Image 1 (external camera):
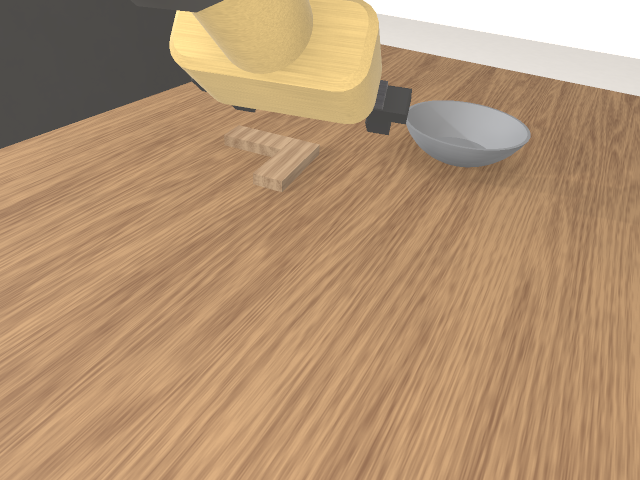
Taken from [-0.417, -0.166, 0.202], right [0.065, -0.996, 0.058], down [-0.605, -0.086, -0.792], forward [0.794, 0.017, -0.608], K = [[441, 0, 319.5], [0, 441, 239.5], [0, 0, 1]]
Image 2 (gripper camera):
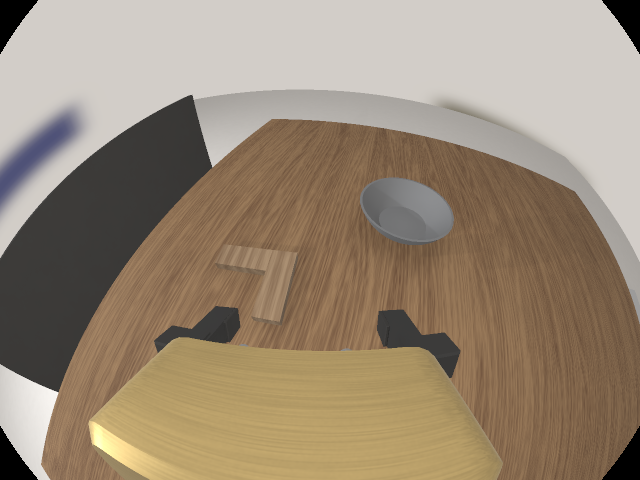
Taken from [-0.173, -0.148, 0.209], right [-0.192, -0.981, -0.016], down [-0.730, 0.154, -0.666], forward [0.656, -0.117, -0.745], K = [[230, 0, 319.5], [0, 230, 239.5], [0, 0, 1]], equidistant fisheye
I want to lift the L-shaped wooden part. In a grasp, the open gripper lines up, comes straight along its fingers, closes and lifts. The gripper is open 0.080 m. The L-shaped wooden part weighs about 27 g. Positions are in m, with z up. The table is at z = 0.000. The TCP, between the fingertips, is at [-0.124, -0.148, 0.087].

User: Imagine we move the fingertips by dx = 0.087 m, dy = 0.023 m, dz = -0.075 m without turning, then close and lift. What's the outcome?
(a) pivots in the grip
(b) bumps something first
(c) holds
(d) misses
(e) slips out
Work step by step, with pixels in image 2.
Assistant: Open fingertips: [240, 273] and [314, 274]
Their height above the table: 0.011 m
Way in: clear.
The fingers overlap it by 0.007 m from their tips.
Width at the pads: 0.029 m
Once gripped, the pads press on it about 10° from head-on.
Weight: about 27 g
Center of mass: [261, 273]
The pads can hold that.
Answer: c

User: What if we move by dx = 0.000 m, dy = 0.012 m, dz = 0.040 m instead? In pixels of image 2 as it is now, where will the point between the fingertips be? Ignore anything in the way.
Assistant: [272, 289]

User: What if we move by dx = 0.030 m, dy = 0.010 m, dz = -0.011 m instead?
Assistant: [286, 288]

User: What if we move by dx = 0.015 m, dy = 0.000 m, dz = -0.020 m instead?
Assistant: [305, 311]

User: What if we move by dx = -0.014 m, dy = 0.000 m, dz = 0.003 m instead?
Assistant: [311, 342]

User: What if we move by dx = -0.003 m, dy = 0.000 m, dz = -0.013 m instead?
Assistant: [309, 332]

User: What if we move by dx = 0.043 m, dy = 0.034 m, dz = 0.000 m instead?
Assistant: [246, 269]

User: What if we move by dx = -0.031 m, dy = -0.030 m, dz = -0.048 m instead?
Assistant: [360, 375]

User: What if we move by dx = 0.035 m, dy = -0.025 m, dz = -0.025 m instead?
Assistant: [334, 284]
